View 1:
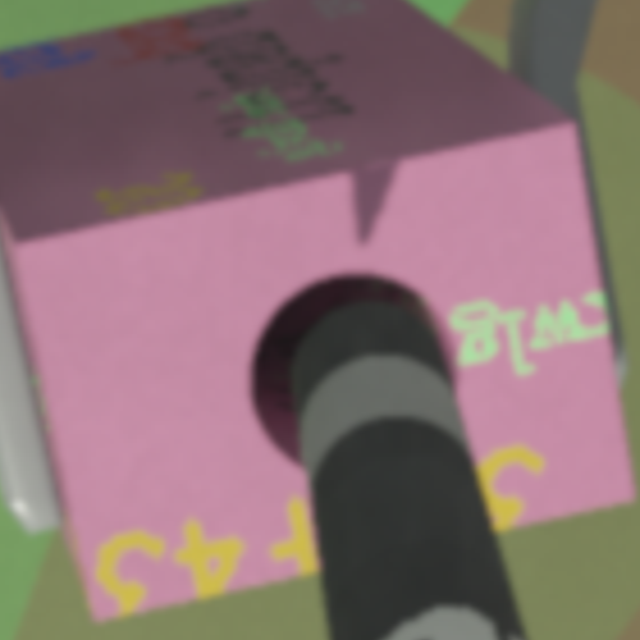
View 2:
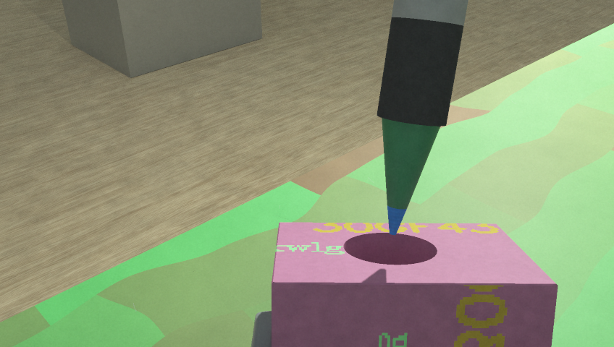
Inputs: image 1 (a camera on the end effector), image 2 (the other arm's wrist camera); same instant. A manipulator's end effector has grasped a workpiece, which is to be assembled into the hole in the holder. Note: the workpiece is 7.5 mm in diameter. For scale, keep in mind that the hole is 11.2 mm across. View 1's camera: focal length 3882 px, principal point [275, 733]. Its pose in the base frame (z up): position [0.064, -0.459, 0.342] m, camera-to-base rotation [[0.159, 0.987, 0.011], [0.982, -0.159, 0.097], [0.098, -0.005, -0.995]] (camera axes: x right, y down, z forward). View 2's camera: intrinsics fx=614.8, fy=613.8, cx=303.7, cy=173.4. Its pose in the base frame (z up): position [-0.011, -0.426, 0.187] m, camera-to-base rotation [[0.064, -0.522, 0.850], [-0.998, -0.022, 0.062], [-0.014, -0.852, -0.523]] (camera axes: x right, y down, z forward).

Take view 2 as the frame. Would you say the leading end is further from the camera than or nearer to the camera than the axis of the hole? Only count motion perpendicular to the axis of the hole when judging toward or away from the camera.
Nearer
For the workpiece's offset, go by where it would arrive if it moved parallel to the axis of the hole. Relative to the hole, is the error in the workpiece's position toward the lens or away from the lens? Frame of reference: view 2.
Toward the lens
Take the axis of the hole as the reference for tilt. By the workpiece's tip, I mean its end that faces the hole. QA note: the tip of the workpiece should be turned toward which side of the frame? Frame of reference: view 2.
Right
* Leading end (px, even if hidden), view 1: [356, 313]
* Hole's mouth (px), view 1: [354, 377]
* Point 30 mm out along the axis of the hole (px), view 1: [462, 523]
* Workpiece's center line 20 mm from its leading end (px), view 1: [378, 416]
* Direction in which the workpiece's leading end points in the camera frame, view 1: [-0.03, -0.34, 0.94]
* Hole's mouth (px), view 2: [389, 247]
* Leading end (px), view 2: [392, 234]
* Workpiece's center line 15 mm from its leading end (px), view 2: [414, 102]
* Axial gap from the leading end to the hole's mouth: 3.1 mm
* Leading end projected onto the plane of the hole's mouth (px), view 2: [391, 259]
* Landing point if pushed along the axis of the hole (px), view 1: [347, 300]
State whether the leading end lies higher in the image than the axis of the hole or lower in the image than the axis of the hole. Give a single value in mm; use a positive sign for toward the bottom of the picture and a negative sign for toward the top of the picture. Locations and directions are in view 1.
-4.1
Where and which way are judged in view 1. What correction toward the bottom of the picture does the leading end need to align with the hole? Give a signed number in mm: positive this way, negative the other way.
+4.1
